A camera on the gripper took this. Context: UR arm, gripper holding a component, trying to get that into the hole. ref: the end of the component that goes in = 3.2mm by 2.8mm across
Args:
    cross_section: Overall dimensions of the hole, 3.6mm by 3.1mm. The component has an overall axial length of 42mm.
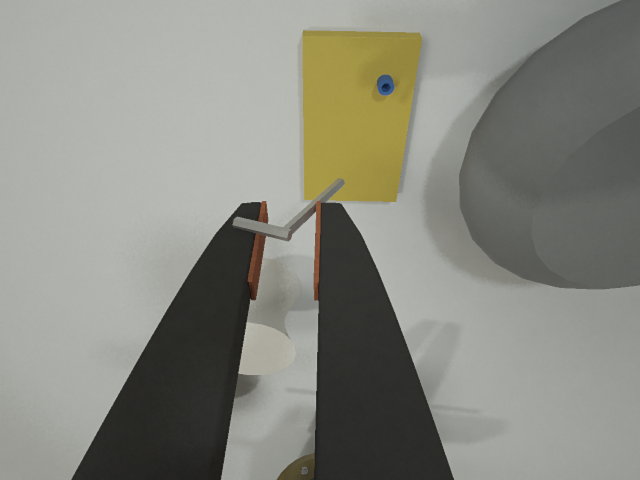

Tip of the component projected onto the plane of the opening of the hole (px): (339, 122)
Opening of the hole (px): (386, 87)
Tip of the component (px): (340, 182)

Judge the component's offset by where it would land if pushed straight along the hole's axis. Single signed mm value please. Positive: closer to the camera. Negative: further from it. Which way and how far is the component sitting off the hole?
-11.3

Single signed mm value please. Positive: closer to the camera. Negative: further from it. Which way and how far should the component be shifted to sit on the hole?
11.3

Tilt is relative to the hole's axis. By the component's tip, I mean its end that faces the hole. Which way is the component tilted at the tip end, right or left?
Right

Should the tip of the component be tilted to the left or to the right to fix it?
The tip should be tilted to the left.
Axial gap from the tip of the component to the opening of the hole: 39.6 mm

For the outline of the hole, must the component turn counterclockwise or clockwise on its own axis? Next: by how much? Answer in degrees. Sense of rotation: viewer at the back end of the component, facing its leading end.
Unclear from this view: probably between 25.0° clockwise and 3.0° counterclockwise. A closer look or another angle would help.
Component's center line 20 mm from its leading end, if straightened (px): (341, 221)
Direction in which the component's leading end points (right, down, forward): [0.39, -0.43, 0.82]

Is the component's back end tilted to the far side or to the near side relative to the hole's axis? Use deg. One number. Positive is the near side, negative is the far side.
18.1
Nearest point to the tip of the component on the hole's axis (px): (397, 143)
